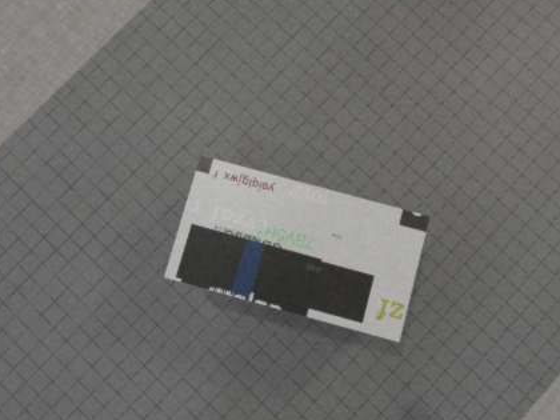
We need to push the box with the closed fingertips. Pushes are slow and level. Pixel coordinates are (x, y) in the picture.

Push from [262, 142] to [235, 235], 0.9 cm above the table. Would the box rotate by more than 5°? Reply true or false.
true
